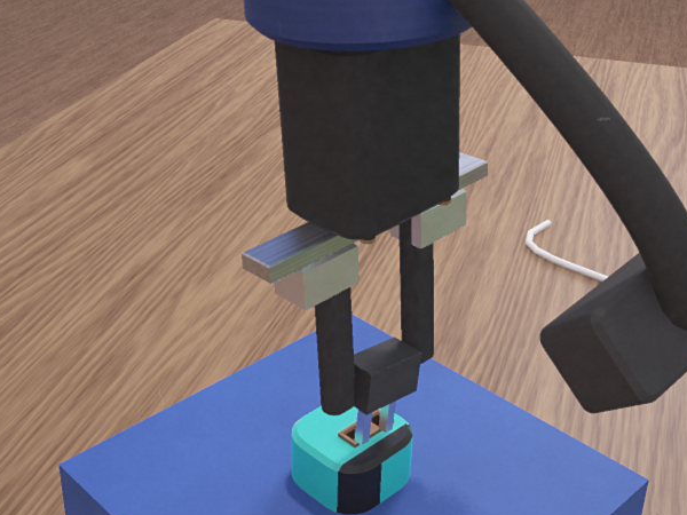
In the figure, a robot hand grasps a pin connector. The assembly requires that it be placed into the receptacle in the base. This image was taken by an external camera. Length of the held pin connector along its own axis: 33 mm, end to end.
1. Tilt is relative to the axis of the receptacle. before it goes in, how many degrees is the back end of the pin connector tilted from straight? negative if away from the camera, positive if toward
-4°

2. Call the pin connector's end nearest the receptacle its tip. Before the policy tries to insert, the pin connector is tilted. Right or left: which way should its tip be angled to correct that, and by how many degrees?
Right, 4 degrees

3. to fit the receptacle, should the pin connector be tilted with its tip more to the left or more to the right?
right

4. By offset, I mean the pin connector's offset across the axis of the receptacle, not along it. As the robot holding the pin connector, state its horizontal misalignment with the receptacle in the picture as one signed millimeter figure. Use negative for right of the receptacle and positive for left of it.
-3 mm

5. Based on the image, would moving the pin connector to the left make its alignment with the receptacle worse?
No

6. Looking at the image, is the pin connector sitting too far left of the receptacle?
No

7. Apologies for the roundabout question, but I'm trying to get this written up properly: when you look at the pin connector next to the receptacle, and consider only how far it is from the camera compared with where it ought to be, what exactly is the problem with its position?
It's too close to the camera

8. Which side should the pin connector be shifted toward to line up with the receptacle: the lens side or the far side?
the far side

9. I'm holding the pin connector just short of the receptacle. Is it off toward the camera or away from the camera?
It's off toward the camera.
